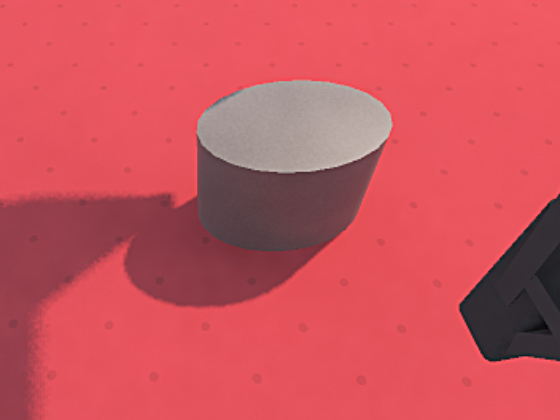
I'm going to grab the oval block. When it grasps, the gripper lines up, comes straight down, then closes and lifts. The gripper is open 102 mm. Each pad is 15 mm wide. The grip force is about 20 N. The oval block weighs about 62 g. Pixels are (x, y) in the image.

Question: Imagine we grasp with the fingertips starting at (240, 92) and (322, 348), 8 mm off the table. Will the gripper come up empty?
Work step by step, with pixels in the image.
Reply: Way in: clear.
The fingers overlap it by 35 mm from their tips.
Width at the pads: 34 mm
Once gripped, the pads press on it head-on.
Weight: about 62 g
Center of mass: (285, 168), 3 mm horizontally from the middle of where it's gripped
The pads can hold that.
Answer: No
